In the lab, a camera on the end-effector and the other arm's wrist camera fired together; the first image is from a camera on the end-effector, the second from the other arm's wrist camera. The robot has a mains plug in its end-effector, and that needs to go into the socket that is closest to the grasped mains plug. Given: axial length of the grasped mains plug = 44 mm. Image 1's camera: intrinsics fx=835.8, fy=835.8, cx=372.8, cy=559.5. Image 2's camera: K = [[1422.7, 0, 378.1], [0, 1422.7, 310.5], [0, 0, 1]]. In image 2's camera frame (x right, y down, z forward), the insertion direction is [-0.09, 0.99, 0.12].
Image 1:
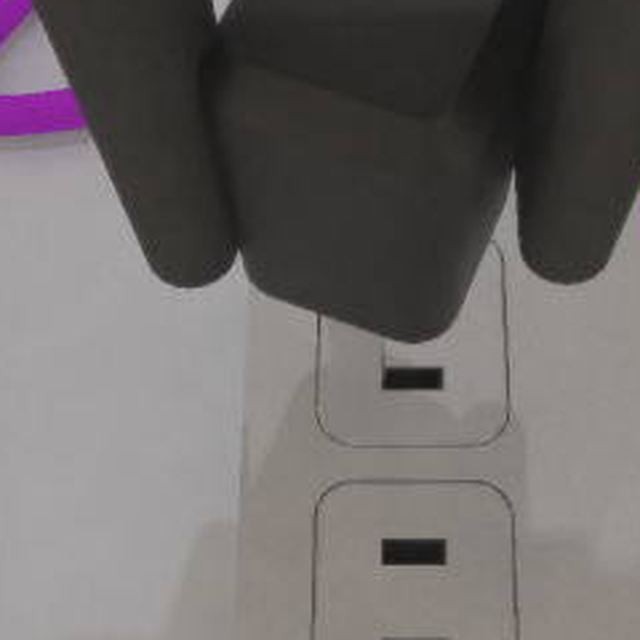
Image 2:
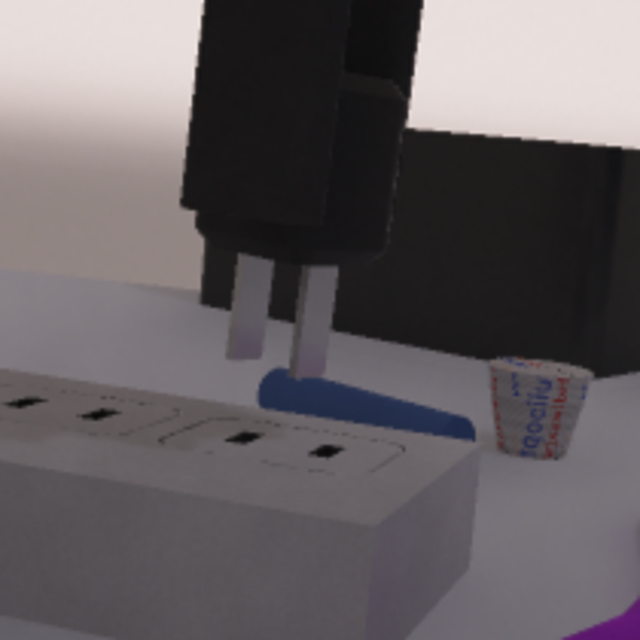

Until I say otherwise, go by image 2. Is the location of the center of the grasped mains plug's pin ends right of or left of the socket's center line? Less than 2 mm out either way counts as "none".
Left

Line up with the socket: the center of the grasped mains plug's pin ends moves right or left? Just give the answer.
Right

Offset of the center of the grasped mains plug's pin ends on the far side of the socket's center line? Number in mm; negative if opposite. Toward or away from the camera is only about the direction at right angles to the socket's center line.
5.7

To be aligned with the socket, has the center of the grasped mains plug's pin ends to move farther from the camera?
No

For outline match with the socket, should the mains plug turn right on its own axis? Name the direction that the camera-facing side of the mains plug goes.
Yes

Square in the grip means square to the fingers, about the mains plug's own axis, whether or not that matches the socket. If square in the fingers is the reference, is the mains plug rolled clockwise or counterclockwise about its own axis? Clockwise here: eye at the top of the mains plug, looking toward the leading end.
Clockwise

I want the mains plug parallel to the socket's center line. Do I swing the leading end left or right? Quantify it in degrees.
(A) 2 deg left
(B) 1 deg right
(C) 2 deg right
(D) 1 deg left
C

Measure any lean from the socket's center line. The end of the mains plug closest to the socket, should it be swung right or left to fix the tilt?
It should be swung right.
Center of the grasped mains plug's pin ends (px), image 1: (378, 327)
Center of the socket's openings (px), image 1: (412, 334)
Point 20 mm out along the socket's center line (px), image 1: (419, 245)
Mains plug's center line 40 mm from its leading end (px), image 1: (376, 40)
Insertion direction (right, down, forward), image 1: [0.01, 0.23, 0.97]
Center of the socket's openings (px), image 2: (285, 444)
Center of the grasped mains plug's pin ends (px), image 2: (274, 368)
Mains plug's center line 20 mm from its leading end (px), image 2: (291, 234)
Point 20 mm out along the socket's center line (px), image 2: (297, 307)
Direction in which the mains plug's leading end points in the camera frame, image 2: [-0.13, 0.98, 0.13]
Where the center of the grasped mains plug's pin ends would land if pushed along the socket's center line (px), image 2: (268, 434)
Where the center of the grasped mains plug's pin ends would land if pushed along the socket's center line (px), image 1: (378, 364)
